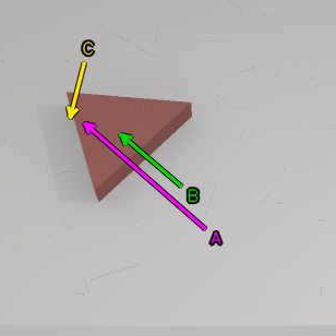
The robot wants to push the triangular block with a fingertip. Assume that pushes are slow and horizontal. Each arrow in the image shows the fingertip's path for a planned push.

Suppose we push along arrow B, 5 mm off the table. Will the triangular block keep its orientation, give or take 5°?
Yes.
